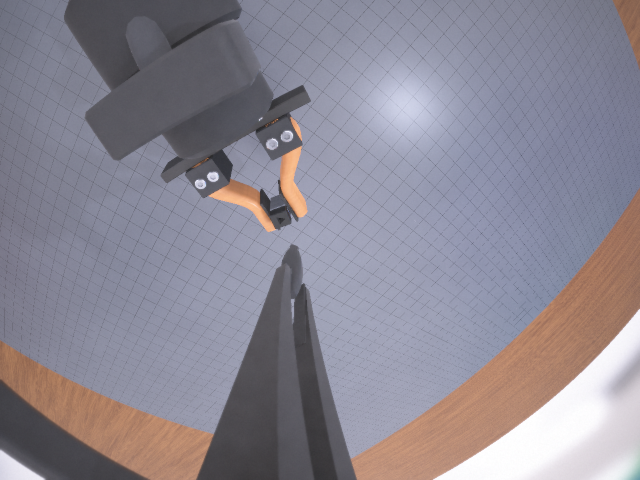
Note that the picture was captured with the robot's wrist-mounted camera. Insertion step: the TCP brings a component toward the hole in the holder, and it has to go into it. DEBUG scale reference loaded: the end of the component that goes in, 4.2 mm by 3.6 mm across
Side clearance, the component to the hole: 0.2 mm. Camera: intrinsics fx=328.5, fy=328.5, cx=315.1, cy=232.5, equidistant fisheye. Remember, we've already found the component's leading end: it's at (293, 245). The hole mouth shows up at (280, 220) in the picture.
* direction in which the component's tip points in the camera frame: [-0.02, -0.47, 0.88]
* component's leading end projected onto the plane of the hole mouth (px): (292, 225)
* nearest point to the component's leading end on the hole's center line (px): (280, 240)
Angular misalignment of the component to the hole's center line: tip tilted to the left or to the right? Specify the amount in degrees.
right, 4 deg
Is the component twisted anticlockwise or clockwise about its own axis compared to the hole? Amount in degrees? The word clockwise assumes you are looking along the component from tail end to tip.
Unclear from this view: probably between 20 deg clockwise and 14 deg anticlockwise. I'd look again from closer, or from another side.
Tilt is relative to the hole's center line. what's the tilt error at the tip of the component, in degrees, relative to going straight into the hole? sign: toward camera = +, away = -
-3°
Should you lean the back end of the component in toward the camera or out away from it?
away
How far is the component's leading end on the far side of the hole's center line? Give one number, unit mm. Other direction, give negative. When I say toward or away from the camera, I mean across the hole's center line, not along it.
+3.6
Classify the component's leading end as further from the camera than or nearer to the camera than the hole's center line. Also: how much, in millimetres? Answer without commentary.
further, 3.6 mm
